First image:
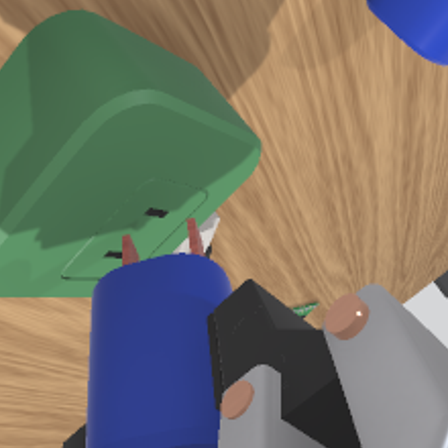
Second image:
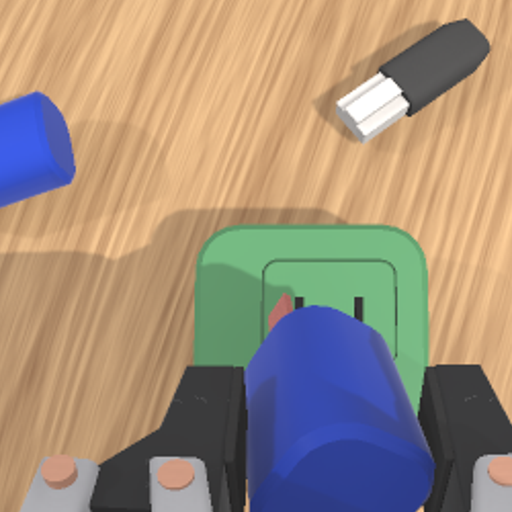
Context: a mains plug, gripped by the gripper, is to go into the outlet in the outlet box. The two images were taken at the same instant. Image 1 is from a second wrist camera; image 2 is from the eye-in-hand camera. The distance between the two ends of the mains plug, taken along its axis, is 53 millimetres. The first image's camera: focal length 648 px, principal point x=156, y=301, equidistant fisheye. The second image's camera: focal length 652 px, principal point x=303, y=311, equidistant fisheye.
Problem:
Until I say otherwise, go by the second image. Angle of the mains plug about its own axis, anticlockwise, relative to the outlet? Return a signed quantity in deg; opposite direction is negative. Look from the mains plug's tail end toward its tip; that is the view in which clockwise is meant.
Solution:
-30
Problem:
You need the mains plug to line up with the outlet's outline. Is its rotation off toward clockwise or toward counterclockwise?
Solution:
It's off toward clockwise.
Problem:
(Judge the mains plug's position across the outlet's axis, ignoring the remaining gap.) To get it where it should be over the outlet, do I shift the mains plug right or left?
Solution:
right
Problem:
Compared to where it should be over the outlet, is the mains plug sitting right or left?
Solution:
left
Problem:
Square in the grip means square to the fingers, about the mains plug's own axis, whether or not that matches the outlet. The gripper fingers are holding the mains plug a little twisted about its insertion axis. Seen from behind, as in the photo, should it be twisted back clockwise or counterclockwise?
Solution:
Counterclockwise
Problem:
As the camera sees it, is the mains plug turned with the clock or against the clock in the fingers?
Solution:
with
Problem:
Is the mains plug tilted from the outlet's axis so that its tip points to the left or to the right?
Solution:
left
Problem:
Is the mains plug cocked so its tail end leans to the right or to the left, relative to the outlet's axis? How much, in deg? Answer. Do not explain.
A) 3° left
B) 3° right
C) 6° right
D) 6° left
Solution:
C
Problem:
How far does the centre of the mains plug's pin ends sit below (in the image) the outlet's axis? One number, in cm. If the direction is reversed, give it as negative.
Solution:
0.2
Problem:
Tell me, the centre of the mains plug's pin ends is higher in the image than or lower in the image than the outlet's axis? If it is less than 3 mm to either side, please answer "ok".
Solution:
ok
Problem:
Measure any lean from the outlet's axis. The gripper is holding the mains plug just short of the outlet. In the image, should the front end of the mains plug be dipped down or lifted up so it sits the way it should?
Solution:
down
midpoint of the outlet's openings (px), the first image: x=136, y=234
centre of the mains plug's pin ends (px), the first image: x=162, y=237
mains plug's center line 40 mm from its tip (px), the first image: x=174, y=410
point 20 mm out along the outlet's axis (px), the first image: x=189, y=313
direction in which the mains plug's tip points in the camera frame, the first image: [-0.04, -0.71, 0.70]
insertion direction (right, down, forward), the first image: [-0.51, -0.79, 0.35]
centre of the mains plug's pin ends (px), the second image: x=305, y=319
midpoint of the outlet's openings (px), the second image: x=329, y=313
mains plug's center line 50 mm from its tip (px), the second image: x=341, y=489
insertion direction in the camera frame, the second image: [0.00, 0.11, 0.99]
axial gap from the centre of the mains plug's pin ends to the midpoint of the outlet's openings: 0.6 cm
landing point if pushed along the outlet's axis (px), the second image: x=305, y=321
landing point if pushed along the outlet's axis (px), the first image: x=147, y=215
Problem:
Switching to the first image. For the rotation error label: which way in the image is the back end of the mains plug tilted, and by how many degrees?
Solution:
Left, 20°
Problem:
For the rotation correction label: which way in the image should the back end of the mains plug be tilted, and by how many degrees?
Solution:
Right, 20°
